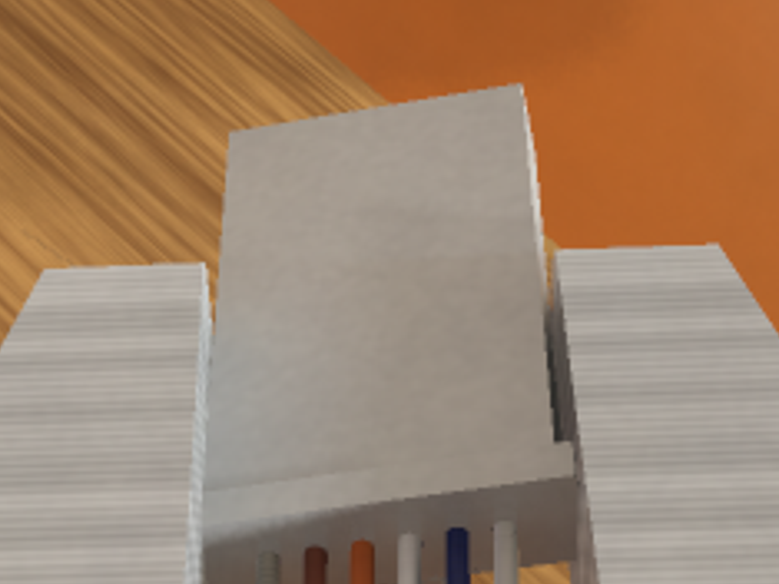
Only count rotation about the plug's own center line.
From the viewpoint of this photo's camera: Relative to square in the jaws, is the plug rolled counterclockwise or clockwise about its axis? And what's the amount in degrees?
counterclockwise, 10°

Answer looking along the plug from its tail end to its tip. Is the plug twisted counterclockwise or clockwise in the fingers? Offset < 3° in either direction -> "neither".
counterclockwise
